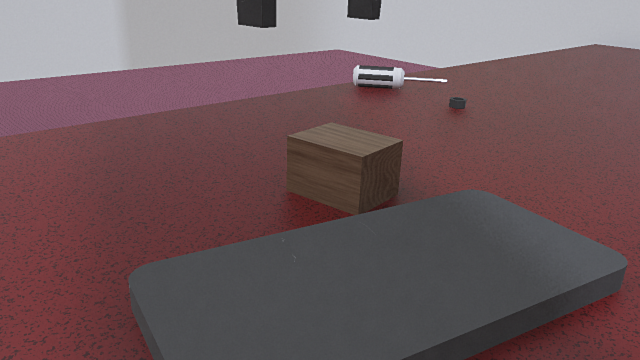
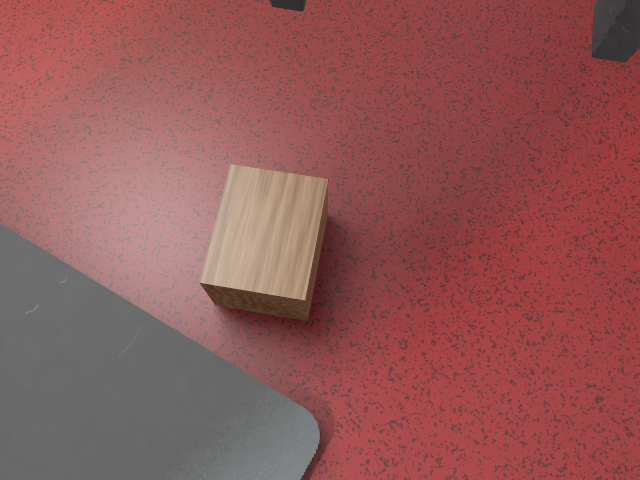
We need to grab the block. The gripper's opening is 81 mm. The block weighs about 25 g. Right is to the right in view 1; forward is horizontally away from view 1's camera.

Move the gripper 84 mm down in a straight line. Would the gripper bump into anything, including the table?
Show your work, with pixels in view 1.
Path of the gripper's tip: (315, 21) to (311, 160)
Height above the table: 75 mm to -9 mm
After 75 mm, a finger hits the table at (275, 165).
Answer: Yes.
